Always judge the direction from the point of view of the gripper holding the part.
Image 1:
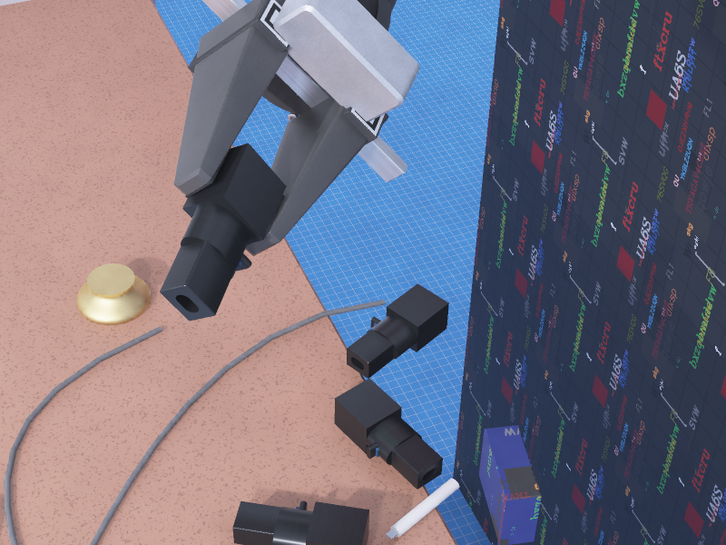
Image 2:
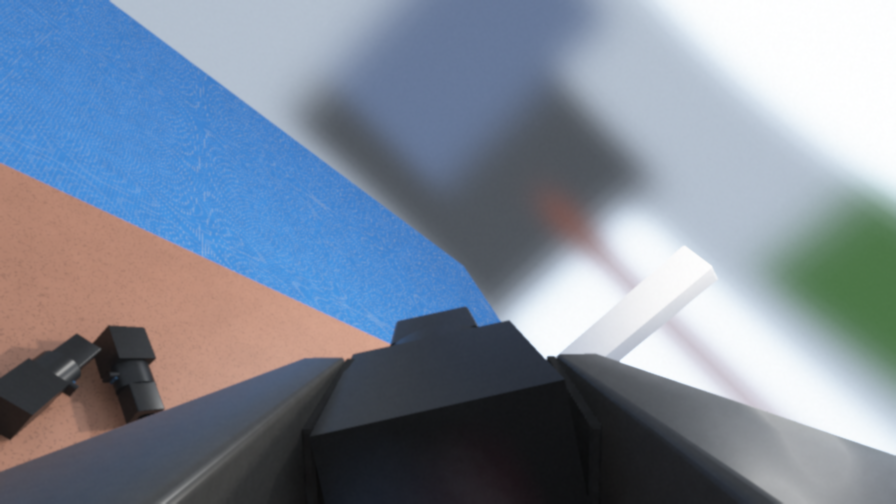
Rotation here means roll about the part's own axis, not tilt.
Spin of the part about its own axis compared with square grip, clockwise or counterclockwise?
counterclockwise

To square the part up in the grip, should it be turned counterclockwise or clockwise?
clockwise
